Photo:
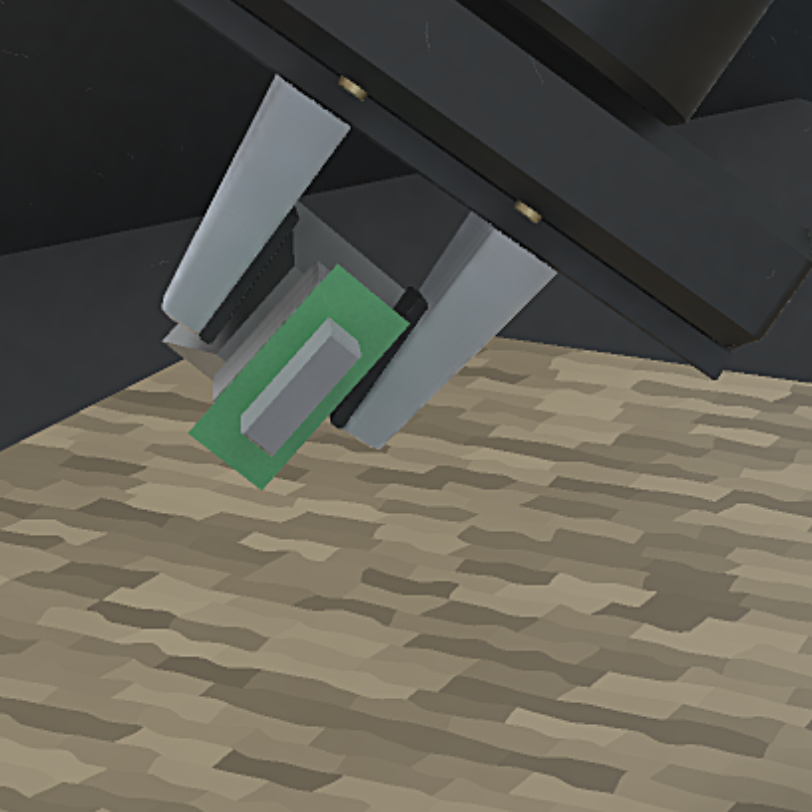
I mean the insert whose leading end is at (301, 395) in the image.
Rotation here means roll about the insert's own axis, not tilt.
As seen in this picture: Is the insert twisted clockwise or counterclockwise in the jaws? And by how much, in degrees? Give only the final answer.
clockwise, 6°
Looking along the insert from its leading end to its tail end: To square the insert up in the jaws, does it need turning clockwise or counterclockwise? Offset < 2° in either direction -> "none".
counterclockwise
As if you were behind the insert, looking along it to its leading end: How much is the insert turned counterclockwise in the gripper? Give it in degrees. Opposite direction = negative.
+6
